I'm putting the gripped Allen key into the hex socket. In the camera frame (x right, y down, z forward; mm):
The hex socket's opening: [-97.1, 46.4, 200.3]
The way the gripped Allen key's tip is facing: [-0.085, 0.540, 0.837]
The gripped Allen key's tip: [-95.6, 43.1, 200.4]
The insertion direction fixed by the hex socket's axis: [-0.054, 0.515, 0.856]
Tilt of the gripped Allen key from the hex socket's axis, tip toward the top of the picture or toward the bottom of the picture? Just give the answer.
down

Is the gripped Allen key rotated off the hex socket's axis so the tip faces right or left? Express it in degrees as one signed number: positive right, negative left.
-2

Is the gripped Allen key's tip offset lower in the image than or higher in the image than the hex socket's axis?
higher

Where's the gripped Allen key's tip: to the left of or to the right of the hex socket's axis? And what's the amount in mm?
right, 1.4 mm
